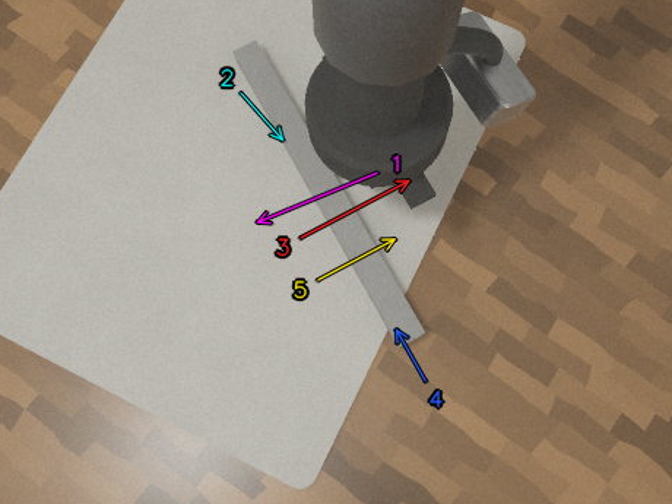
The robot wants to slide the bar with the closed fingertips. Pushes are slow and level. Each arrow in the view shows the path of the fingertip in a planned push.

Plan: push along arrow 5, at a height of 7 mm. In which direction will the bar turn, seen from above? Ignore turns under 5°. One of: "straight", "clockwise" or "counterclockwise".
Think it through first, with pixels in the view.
The push goes from [317, 280] to [394, 239].
In the view, it goes mostly right.
The center of mass is at [324, 187].
The push's line passes below the center of mass.
Pushing right, below the center of mass, turns it counterclockwise.
Answer: counterclockwise
